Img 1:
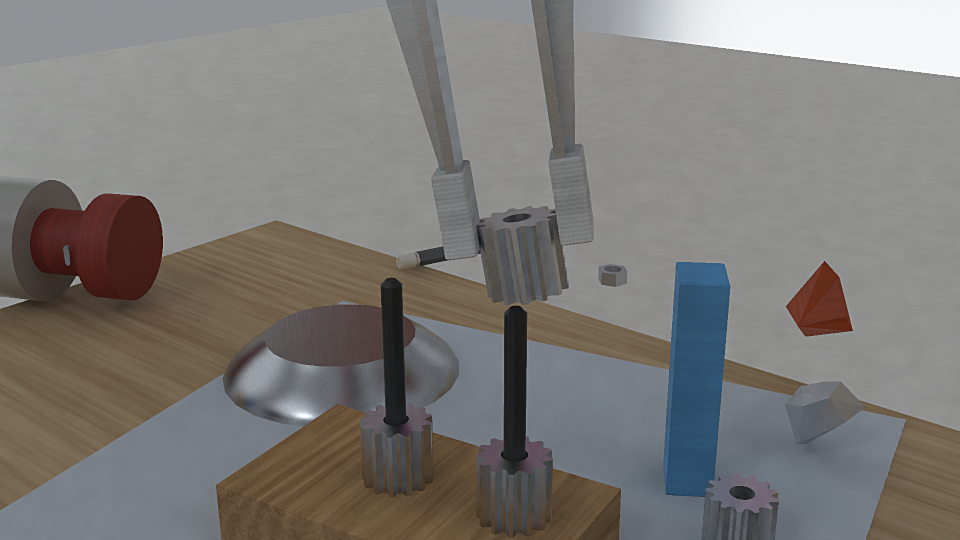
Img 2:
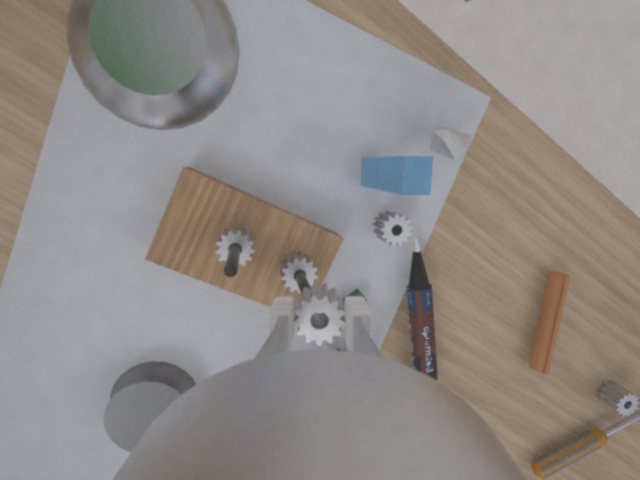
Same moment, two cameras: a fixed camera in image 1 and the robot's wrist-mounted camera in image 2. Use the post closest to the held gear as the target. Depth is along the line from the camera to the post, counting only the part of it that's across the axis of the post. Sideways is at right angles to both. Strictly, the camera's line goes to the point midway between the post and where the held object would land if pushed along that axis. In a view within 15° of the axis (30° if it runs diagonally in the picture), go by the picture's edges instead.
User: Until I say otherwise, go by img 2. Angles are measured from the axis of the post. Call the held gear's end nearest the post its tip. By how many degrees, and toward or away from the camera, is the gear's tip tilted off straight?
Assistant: 6 degrees, away from the camera.
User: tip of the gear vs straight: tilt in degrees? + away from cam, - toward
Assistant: +6°
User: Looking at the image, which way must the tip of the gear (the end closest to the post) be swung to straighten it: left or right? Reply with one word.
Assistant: left
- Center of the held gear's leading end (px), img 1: x=528, y=290
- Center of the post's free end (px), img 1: x=515, y=308
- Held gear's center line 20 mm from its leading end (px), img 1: x=517, y=219
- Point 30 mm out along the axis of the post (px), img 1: x=516, y=202
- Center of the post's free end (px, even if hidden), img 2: x=310, y=303
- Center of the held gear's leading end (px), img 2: x=319, y=305
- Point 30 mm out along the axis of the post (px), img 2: x=321, y=329
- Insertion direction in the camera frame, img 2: [-0.17, -0.20, 0.97]
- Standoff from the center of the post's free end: 4.9 mm
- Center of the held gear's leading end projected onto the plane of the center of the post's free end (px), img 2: x=317, y=301
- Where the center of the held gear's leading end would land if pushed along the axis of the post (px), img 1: x=528, y=307
